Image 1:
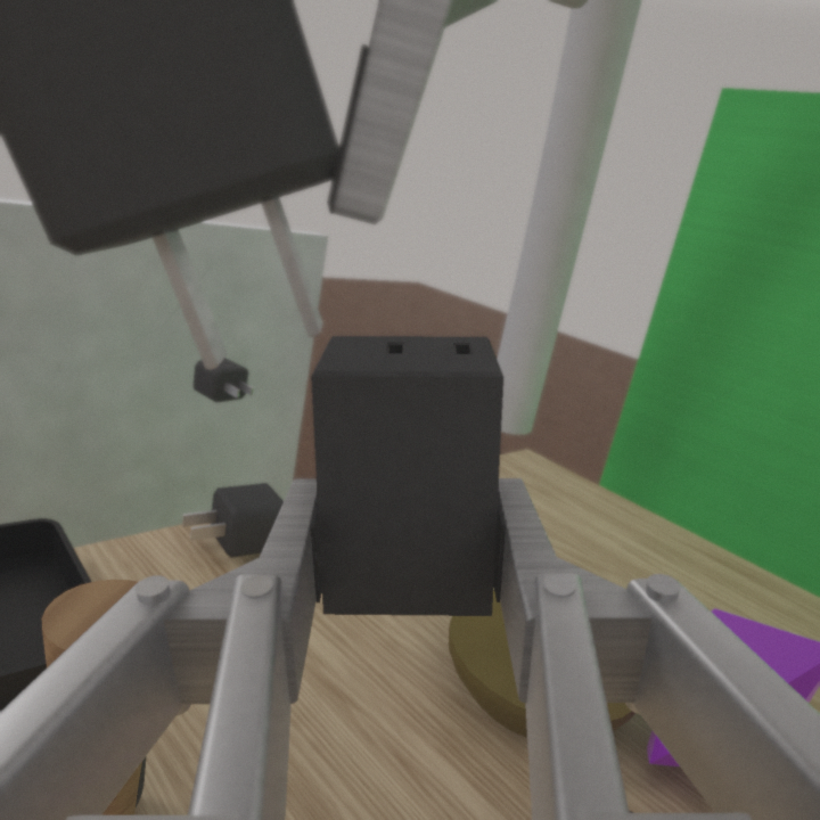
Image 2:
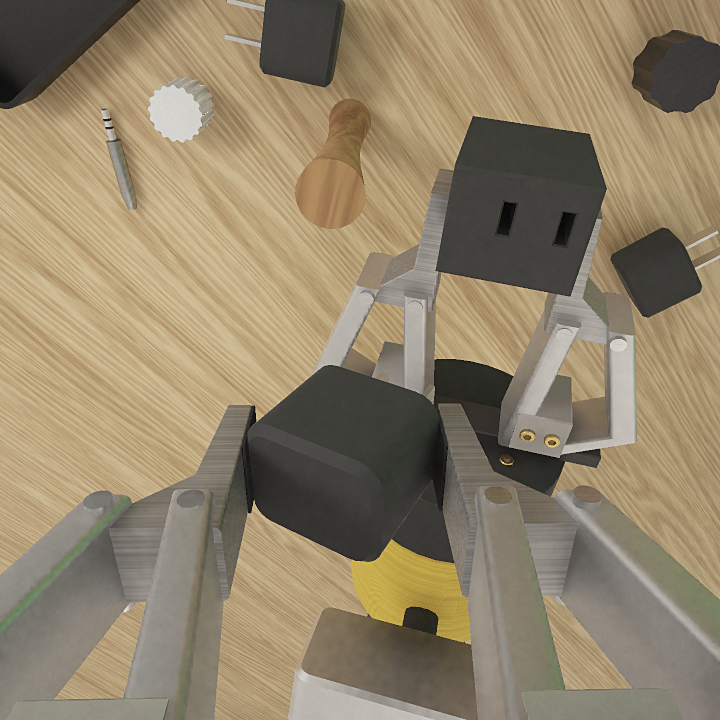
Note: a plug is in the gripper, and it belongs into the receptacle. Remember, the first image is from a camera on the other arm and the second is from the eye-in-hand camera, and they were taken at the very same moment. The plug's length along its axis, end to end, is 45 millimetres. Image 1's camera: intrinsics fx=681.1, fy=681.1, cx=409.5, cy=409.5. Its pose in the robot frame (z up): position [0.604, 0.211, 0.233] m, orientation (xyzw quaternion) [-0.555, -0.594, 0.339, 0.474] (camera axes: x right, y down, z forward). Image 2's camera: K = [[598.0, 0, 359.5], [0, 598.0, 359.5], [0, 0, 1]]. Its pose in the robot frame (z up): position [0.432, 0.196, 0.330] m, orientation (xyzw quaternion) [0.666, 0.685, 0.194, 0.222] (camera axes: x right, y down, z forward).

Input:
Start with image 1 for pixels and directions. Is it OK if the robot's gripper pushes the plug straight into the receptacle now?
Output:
Not yet. Swing the plug's rear end 17 degrees right and 2 degrees to the near side, pivoting on its tip. Turn it 6 degrees clockwise, as seen from its rear end. Shift the plug 23.9 mm right and 41.0 mm to the far side. Then guide it straight in.
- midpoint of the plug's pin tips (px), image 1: (267, 347)
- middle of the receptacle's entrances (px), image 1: (429, 348)
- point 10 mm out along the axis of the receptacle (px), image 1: (429, 294)
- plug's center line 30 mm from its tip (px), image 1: (170, 89)
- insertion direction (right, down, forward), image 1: [0.00, 0.94, 0.34]
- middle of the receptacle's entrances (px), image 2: (535, 224)
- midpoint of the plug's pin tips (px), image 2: (408, 387)
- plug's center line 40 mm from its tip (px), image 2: (321, 483)
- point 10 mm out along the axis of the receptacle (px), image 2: (535, 242)
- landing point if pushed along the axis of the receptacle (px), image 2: (415, 362)
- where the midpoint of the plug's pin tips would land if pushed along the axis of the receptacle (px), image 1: (273, 433)
